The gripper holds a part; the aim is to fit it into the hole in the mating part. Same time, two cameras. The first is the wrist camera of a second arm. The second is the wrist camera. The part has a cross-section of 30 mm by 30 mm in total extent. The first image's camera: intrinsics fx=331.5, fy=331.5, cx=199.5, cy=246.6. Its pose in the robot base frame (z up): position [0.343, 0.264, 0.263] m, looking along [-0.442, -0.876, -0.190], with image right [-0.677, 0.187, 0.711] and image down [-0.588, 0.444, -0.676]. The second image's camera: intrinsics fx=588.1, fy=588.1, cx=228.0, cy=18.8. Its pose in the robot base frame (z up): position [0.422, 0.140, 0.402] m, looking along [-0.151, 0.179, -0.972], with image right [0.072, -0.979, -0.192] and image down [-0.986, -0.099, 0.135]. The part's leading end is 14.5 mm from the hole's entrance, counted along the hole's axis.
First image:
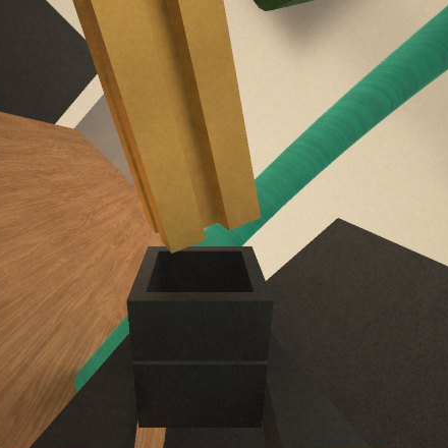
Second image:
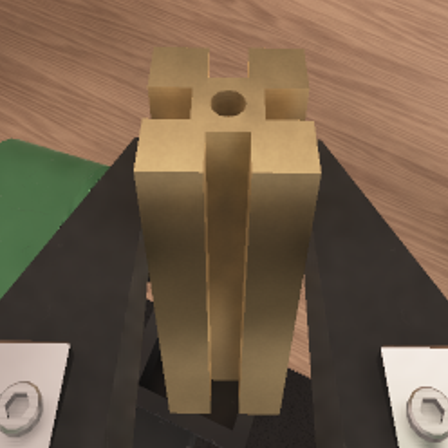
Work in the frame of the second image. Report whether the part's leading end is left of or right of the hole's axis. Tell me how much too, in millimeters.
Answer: right, 6.6 mm
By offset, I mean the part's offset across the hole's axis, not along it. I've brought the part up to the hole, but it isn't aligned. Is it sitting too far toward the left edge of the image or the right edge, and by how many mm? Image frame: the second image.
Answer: The right edge, 6.6 mm
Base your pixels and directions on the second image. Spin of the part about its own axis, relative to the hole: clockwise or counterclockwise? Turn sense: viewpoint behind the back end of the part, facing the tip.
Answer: counterclockwise
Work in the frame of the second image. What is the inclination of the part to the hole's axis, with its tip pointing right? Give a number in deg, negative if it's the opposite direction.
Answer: 0
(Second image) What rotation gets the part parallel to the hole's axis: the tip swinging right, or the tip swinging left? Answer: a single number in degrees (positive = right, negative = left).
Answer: 0
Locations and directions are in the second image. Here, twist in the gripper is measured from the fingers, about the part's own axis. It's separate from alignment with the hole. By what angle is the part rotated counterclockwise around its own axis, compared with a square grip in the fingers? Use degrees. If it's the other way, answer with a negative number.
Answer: 0
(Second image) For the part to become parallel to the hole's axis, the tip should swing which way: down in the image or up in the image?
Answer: up
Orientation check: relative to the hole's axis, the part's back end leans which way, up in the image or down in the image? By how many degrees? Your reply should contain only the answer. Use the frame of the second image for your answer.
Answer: up, 15 degrees
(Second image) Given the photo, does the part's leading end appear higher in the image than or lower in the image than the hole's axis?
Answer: lower
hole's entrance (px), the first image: [200, 268]
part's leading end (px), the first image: [199, 221]
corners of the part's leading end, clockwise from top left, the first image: [148, 224], [220, 197], [261, 217], [171, 253]
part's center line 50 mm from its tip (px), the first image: [156, 56]
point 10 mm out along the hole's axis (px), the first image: [200, 240]
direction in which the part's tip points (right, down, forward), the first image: [0.24, 0.87, 0.44]
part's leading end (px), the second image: [225, 355]
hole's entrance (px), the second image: [204, 352]
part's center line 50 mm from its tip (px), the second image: [226, 267]
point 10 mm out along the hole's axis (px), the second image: [203, 347]
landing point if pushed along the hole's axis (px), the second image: [225, 361]
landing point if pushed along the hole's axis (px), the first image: [199, 260]
